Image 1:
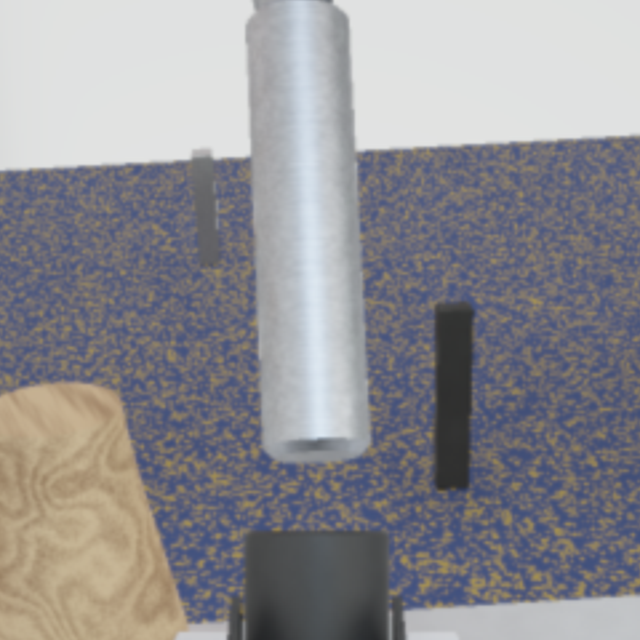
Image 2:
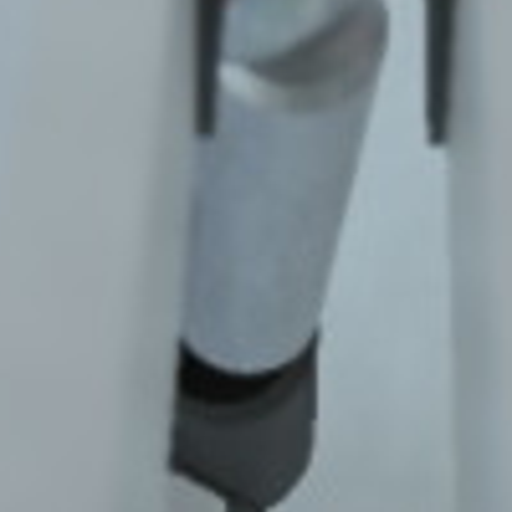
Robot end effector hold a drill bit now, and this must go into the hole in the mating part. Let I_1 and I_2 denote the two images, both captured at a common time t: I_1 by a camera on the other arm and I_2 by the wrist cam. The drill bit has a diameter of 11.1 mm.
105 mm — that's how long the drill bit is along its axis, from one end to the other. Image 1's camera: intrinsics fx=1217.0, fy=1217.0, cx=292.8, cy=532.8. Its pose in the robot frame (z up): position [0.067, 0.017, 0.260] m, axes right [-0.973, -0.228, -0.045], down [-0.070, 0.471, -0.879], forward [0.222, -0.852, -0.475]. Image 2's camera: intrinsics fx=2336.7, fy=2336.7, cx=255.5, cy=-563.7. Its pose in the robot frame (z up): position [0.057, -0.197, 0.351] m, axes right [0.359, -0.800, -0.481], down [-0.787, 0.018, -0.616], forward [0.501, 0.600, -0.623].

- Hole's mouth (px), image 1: (316, 531)
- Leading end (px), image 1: (317, 457)
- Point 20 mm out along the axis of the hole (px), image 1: (316, 334)
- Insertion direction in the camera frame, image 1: [0.00, 1.00, -0.01]
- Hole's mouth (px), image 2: (222, 325)
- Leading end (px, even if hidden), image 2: (245, 299)
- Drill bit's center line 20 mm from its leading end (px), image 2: (263, 194)
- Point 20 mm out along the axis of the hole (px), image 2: (215, 237)
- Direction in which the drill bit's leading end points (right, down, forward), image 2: [-0.06, 0.63, 0.77]
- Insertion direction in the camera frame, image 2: [0.01, 0.60, 0.80]
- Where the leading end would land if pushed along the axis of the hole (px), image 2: (247, 330)
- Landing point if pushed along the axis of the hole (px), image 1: (317, 531)

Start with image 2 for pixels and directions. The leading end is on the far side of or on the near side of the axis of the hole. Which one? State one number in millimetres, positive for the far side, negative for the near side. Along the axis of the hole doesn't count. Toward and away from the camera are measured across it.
-0.5

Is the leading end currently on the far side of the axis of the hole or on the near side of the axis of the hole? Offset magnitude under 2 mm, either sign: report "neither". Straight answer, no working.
neither

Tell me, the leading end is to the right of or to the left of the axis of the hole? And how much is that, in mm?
1.9 mm right

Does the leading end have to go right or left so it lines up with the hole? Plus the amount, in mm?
1.9 mm left

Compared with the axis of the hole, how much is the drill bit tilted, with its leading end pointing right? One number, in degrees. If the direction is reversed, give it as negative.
-4

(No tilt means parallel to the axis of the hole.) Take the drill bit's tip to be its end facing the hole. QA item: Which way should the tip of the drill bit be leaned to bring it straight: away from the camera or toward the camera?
The tip should be leaned 2° away from the camera.

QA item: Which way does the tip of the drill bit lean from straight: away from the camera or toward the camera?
The tip leans 2° toward the camera.

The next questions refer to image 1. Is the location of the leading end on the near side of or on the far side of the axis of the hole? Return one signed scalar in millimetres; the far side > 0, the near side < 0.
+1.9

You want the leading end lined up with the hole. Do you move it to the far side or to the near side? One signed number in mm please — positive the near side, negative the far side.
+1.9
